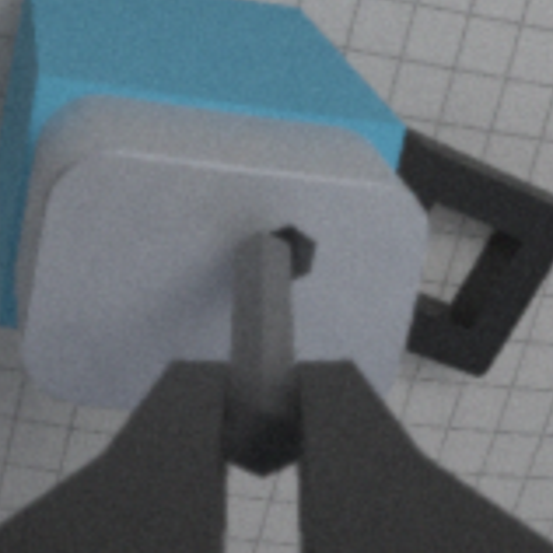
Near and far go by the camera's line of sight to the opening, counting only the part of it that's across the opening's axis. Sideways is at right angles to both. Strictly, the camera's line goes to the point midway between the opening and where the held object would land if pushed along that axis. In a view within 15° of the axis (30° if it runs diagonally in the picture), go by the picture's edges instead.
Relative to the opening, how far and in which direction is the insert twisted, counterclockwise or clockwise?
It's twisted 11.1° counterclockwise.

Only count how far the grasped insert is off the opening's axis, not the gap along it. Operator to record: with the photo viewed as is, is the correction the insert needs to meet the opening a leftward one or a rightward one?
Rightward

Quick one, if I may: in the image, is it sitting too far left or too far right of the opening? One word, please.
left

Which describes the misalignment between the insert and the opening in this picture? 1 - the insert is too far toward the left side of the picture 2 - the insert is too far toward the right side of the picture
1

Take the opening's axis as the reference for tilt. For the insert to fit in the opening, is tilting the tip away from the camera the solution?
No

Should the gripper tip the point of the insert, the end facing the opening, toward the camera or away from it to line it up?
Toward the camera

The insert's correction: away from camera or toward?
Away from the camera.

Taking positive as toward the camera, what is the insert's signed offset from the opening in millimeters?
+1.9 mm

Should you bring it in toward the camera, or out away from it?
Out away from it

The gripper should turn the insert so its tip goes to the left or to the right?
So the tip goes to the left.

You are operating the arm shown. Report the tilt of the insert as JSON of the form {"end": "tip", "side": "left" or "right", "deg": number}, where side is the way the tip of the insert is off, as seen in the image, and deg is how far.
{"end": "tip", "side": "right", "deg": 8.7}

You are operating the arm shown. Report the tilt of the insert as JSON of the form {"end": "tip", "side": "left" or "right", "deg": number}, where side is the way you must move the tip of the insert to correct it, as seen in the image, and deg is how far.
{"end": "tip", "side": "left", "deg": 8.7}
